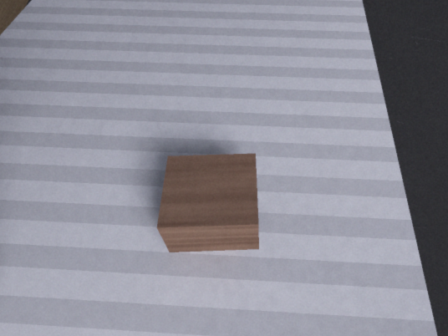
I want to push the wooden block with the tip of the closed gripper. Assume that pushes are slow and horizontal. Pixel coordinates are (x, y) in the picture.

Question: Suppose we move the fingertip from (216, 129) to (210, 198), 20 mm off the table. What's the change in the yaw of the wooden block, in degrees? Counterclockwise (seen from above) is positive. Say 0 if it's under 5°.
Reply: 0
